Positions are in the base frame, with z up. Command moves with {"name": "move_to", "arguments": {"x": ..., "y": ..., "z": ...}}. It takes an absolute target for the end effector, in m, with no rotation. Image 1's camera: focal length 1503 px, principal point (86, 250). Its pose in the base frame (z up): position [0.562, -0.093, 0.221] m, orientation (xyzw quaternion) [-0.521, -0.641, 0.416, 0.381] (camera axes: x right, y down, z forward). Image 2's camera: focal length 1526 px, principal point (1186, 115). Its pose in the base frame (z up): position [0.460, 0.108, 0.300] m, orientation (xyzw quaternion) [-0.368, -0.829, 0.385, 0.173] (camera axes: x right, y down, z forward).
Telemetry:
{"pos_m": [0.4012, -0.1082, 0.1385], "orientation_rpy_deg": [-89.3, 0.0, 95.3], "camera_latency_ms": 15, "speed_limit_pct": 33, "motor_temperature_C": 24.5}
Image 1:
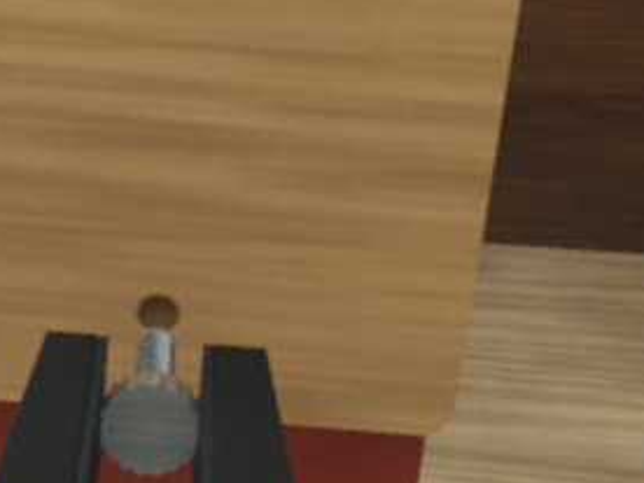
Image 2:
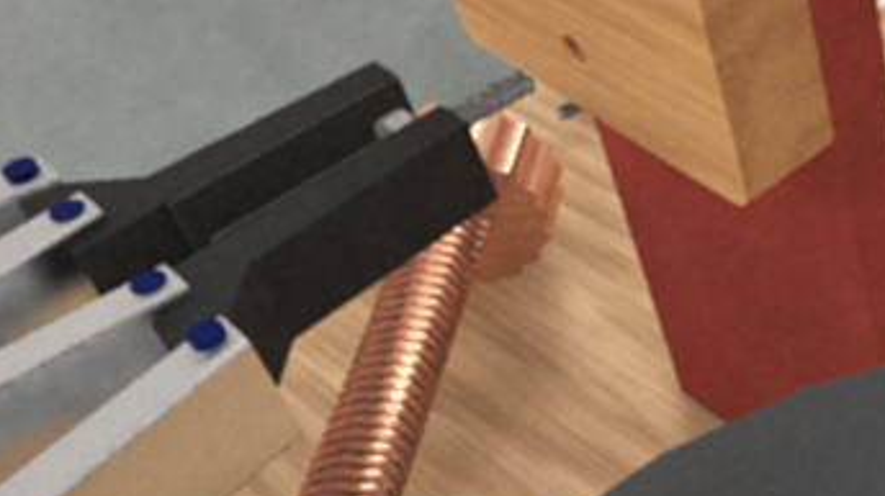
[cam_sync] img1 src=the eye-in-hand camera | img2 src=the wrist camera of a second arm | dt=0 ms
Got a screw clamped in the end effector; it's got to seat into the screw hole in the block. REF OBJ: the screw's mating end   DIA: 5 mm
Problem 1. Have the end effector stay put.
{"name": "move_to", "arguments": {"x": 0.4012, "y": -0.1082, "z": 0.1385}}
